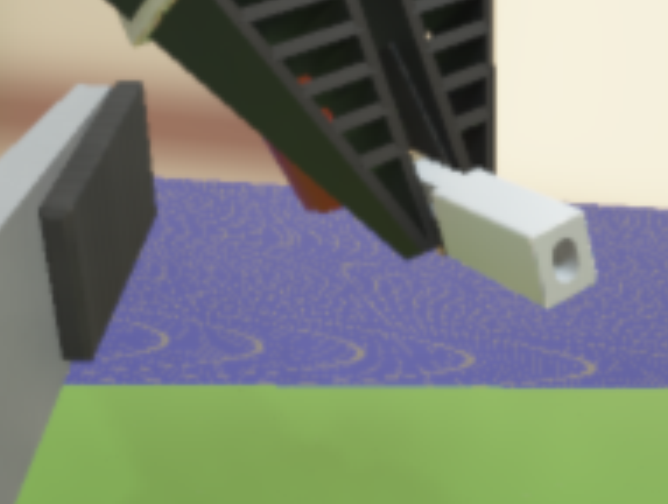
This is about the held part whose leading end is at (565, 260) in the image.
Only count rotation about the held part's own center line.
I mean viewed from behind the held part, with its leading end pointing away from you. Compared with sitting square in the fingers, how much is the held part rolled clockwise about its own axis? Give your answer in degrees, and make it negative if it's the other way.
+5
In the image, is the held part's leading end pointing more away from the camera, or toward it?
Toward
